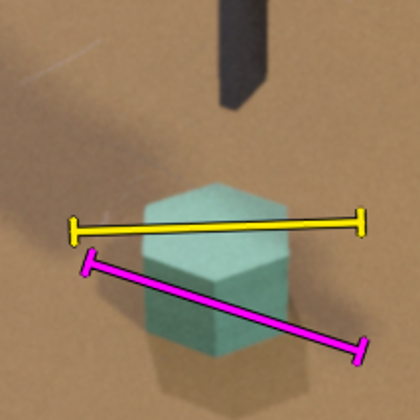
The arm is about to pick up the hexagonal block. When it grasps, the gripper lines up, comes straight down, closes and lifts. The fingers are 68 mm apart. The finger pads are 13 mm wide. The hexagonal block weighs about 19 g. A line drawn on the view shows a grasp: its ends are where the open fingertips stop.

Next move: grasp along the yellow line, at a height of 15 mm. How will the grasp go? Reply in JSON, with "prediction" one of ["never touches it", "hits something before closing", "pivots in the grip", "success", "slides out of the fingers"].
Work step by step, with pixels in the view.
Open fingertips: [73, 231] and [361, 222]
Way in: clear.
The fingers overlap it by 8 mm from their tips.
Width at the pads: 32 mm
Once gripped, the pads press on it head-on.
Weight: about 19 g
Center of mass: [216, 269], 11 mm horizontally from the middle of where it's gripped
The pads can hold that.
Answer: {"prediction": "success"}
